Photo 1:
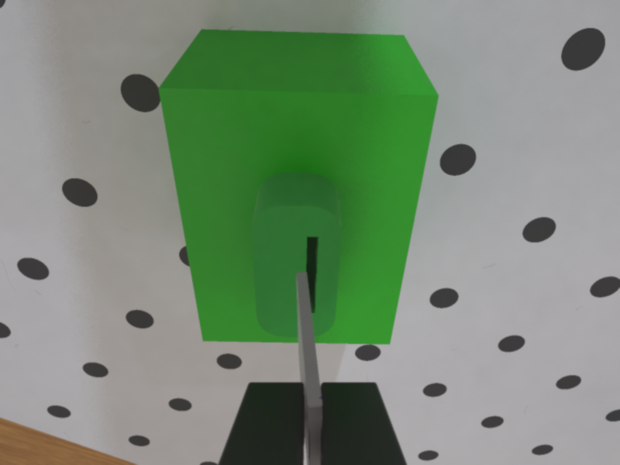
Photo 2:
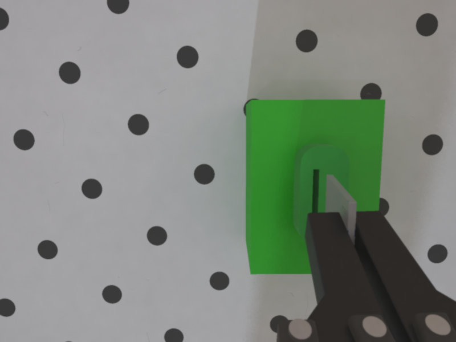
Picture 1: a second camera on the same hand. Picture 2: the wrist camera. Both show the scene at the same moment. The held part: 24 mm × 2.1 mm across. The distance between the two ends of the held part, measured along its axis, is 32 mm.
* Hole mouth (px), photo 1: (311, 277)
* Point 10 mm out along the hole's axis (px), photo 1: (311, 308)
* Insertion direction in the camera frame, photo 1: [0.00, -0.60, 0.80]

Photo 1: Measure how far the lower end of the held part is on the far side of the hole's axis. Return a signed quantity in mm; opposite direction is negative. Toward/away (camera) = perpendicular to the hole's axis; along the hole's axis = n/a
0.1
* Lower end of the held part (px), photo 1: (302, 316)

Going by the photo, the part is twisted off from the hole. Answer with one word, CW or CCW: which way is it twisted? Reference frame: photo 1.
CCW

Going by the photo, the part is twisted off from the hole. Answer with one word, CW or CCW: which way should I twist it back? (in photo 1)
CW
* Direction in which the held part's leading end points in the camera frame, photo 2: [0.08, -0.23, 0.97]
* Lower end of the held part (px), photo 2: (328, 205)

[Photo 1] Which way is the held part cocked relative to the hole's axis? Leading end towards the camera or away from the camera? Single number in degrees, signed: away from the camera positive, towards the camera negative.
5

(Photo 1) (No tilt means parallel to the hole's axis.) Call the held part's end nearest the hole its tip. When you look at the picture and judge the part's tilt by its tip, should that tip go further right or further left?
The tip should go further right.
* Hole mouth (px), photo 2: (315, 198)
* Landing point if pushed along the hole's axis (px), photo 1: (303, 277)
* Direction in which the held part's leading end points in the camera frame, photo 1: [-0.08, -0.53, 0.84]

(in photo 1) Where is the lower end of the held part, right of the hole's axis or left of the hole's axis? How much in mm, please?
Left, 1.9 mm

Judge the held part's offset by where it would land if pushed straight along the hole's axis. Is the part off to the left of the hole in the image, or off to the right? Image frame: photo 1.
It's off to the left.
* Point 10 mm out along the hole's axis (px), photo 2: (321, 204)
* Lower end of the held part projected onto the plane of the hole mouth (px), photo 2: (320, 198)
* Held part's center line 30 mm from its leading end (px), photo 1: (314, 443)
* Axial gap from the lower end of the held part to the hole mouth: 12.2 mm
